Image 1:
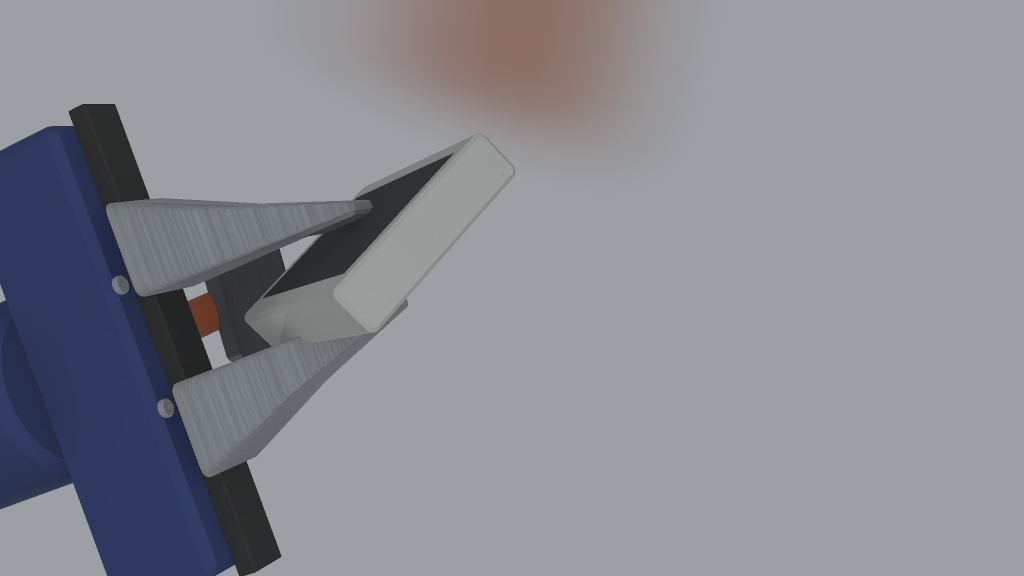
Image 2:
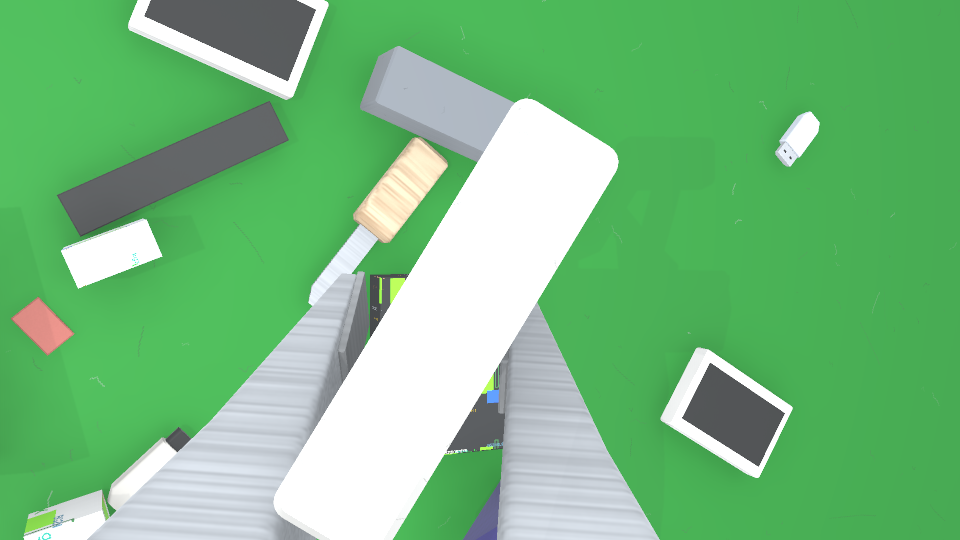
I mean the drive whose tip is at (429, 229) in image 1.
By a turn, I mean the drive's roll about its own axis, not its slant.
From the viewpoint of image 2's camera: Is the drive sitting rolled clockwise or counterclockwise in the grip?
Clockwise

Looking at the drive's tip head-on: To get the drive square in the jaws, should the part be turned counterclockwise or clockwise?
Clockwise

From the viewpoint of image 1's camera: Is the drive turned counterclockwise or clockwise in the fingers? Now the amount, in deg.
Counterclockwise, 28°

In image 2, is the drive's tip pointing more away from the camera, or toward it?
Away
